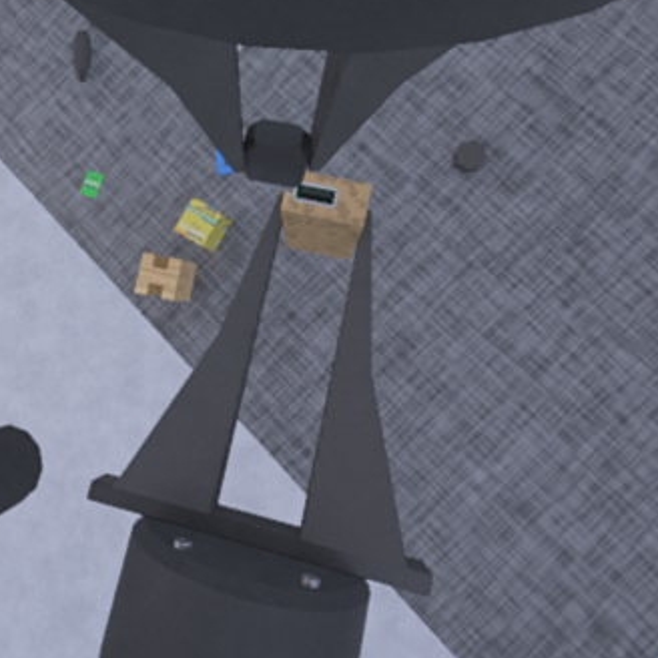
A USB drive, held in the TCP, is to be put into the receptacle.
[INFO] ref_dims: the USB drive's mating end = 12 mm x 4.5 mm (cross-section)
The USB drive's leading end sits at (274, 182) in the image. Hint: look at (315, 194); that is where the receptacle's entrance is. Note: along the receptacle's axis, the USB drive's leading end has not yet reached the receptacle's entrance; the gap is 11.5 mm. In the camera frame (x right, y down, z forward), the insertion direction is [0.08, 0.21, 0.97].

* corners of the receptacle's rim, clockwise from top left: (298, 183), (336, 191), (333, 205), (294, 197)
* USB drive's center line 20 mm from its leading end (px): (276, 157)
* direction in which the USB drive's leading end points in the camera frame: [0.00, 0.21, 0.98]
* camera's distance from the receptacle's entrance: 17.4 cm
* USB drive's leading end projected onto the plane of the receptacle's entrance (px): (275, 193)
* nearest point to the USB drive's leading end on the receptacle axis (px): (316, 182)
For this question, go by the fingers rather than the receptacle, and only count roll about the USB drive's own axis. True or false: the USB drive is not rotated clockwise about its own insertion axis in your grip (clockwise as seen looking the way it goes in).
False
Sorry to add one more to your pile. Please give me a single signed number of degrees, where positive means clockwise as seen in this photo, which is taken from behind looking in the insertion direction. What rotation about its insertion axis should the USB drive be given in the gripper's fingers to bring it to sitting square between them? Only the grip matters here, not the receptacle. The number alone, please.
-12
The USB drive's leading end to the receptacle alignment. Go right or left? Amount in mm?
12.4 mm right
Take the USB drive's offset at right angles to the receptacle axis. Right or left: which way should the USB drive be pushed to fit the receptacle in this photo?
It should be pushed to the right.
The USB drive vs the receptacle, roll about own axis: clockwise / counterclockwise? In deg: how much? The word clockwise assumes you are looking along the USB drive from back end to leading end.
2° counterclockwise
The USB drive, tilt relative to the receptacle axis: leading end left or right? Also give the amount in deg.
5° left
